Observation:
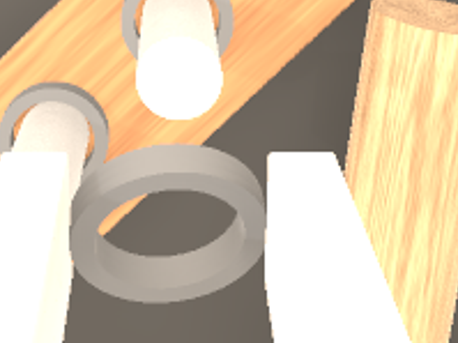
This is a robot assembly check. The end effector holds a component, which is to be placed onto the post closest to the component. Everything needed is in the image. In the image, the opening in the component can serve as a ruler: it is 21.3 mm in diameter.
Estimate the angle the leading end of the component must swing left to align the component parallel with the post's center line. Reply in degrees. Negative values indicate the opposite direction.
-5

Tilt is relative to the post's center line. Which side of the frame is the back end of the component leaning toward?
Right

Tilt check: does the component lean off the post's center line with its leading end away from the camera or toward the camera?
Toward
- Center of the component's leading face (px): (166, 210)
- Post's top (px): (179, 78)
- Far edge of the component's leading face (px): (164, 270)
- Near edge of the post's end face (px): (178, 37)
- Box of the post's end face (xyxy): [136, 37, 222, 119]
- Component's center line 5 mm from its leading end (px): (169, 239)
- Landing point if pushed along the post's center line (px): (167, 80)
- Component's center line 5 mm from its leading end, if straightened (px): (166, 228)
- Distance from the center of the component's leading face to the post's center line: 2 mm
